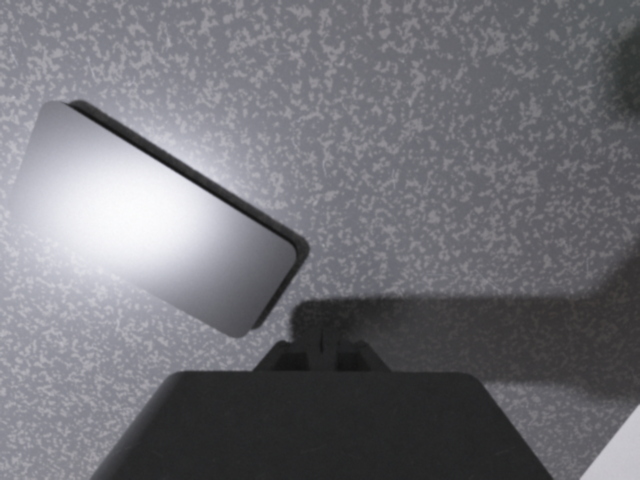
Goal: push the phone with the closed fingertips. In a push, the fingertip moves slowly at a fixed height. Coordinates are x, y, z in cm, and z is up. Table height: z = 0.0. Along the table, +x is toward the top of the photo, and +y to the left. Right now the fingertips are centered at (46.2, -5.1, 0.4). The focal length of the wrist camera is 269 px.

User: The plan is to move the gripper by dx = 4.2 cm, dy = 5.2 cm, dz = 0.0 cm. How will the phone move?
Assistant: It slides along with almost no turn.
